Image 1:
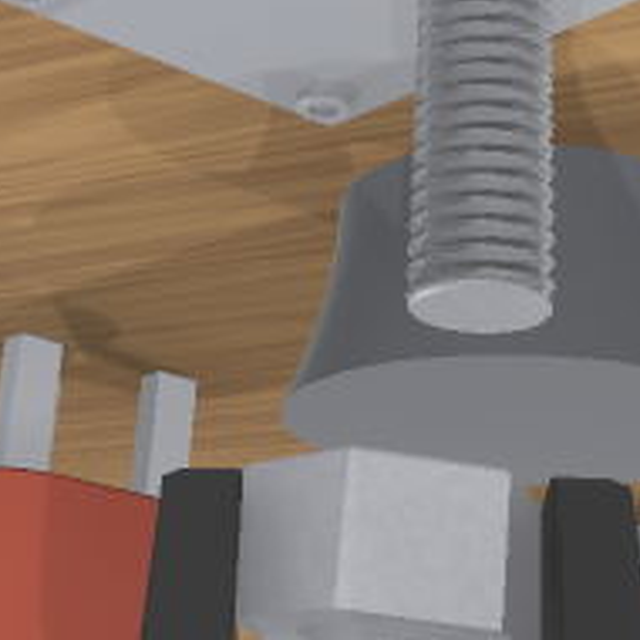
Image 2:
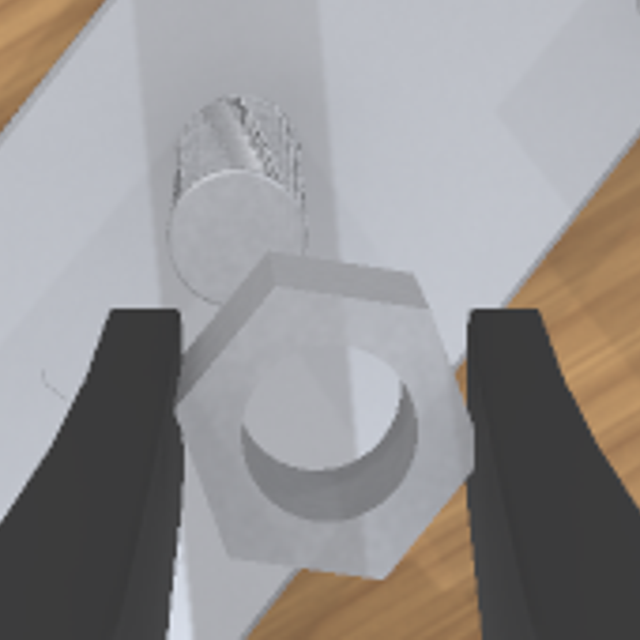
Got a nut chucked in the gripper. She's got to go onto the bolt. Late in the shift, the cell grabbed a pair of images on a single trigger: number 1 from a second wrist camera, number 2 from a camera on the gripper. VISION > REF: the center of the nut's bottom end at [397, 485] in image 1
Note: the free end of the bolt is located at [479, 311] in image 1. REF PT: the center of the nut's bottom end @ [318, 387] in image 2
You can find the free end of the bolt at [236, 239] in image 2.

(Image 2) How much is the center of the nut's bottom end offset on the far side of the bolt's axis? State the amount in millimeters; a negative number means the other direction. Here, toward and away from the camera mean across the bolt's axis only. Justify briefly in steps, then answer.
Image 2: leading end at [318, 387], bolt at [236, 239]
Image 1: leading end at [397, 485], bolt at [479, 311]
Let g be the gap along the axis, d the offset away from image 2's camera, and s the offset to the right in image 2
s ≈ 5.0 mm
In image 2 it looks 8.8 mm out along the axis: 0.24 g + 0.97 d - 0.07 s = 8.8
In image 1 it looks 10.1 mm out along the axis: 0.95 g - 0.3 d - 0.02 s = 10.1
Solving: g = 12.7 mm, d = 6.3 mm
So: 6.3
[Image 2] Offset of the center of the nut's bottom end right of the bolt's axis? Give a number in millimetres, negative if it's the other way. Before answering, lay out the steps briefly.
Leading end at [318, 387], bolt at [236, 239]
Gap along the axis ≈ 12.7 mm
Pushed straight on, it lands at [313, 328]
Its miss has a component of 73.3 px right
Scale that way ≈ 14.59 px/mm
Offset = 73.3 / 14.59 = 5.0 mm
So: 5.0
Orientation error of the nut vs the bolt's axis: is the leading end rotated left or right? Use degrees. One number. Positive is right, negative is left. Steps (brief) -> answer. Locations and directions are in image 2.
Leading end at [318, 387]
10 mm back along its center line: [332, 442]
If it were straight, that would be at [323, 442]
The difference has a component of 8.2 px right
At about 17.3 px/mm, that's 8.2 / 17.3 = 0.5 mm
Its back end leans asin(0.5 / 10) = 3° that way, so its leading end points left
So: -3
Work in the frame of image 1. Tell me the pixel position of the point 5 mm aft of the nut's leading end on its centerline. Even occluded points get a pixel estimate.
[390, 574]
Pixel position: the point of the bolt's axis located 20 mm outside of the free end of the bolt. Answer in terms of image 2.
[233, 324]
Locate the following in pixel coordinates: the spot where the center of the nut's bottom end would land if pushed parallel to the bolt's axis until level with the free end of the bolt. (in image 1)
[406, 276]
